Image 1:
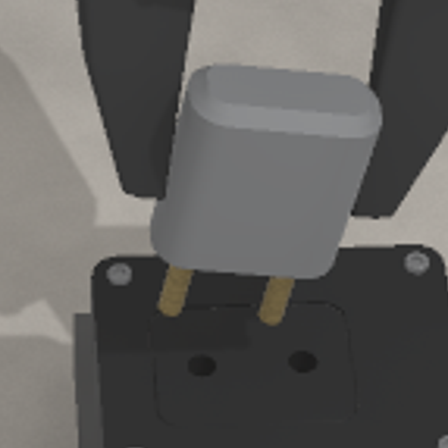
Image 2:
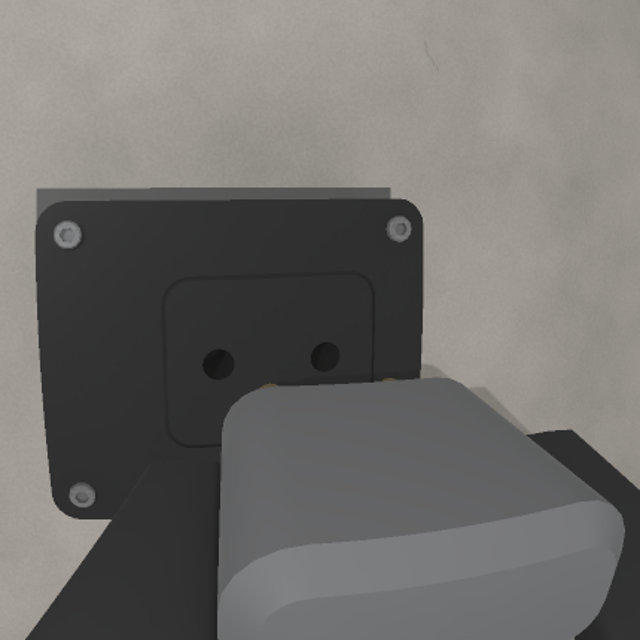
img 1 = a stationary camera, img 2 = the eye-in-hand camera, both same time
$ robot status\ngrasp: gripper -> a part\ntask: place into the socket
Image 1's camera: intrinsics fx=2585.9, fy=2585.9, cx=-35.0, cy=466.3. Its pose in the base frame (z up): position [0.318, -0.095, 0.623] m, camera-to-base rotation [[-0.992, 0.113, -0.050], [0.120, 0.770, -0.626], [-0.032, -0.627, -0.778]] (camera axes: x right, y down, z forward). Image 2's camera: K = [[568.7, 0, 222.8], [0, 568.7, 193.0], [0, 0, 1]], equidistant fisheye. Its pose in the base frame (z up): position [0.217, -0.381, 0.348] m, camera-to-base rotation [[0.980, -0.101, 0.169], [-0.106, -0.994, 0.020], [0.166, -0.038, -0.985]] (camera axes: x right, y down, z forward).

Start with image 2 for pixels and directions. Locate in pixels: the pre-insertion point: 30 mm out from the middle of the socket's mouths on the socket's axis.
[334, 419]
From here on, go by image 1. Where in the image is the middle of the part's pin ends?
[219, 313]
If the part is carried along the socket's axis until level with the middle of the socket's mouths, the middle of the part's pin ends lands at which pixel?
[217, 352]
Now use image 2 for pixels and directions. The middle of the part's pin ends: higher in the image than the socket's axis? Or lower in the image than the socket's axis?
lower
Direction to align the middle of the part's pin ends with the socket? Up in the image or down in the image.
up
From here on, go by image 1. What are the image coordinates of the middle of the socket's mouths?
[252, 363]
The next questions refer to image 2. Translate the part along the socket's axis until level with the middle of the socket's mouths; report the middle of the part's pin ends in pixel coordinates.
[308, 375]
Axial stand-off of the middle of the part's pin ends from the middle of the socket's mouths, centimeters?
1.11 cm
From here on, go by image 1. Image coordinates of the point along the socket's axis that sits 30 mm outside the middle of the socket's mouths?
[261, 253]
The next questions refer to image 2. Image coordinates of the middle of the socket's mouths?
[273, 361]
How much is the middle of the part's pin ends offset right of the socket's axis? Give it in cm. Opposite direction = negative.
+0.64
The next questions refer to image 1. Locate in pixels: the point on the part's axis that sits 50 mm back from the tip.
[282, 110]
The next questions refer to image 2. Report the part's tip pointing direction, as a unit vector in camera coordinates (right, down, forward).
[0.01, 0.00, 1.00]
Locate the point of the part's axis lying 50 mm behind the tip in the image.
[433, 593]
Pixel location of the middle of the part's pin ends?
[329, 393]
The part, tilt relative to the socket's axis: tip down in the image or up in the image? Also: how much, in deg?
up, 2 degrees
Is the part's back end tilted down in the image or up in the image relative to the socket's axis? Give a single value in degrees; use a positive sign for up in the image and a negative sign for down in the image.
-2
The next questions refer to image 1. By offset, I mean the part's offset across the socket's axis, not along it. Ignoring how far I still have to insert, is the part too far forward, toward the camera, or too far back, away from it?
It's too far back.
